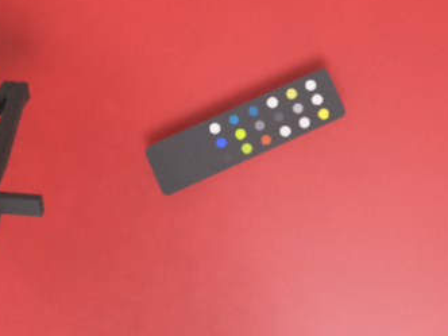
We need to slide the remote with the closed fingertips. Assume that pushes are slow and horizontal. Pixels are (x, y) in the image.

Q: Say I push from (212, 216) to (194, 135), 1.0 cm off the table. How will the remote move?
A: It slides, and turns clockwise by about 25° (seen from above).
